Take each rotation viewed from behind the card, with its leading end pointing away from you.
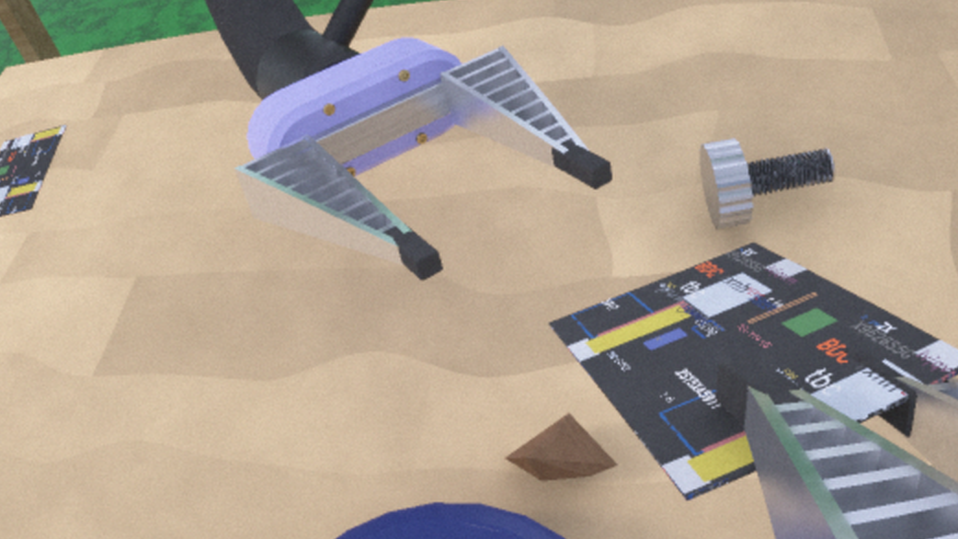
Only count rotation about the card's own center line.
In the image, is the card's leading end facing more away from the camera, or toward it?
away
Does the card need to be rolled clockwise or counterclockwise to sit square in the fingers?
clockwise
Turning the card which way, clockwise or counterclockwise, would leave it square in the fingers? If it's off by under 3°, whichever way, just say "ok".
clockwise
